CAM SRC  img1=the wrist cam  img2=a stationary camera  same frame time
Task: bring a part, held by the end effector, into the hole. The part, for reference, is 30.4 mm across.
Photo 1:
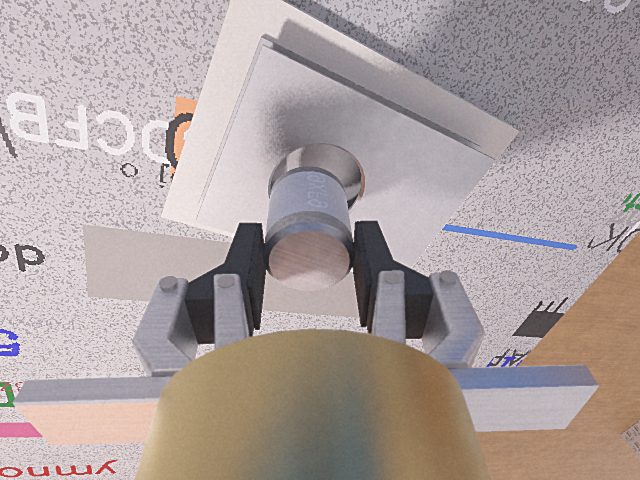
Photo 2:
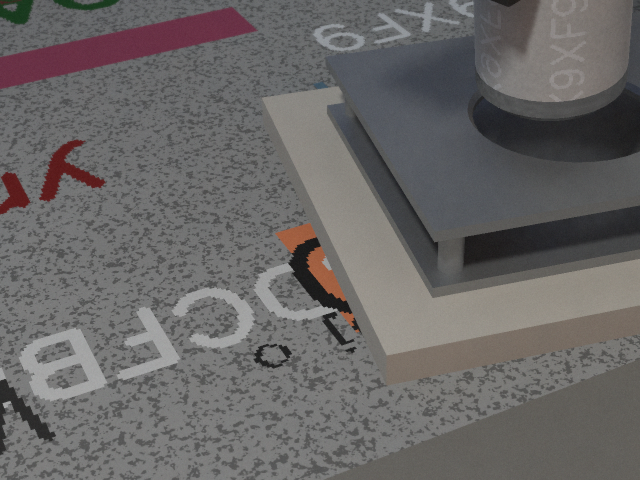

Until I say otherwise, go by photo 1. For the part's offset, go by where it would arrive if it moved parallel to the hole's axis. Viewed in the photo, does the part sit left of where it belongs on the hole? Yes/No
Yes
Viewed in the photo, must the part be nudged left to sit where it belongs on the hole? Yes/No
No
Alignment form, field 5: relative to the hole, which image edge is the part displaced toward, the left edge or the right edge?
Left edge
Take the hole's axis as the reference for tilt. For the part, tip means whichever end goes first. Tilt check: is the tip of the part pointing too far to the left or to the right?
right
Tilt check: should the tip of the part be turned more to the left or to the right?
left
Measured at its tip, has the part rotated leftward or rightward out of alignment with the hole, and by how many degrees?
Rightward, 7°
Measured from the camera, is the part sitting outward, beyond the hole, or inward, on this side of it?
Inward
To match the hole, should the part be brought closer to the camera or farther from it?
Farther
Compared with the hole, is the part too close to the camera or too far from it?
Too close
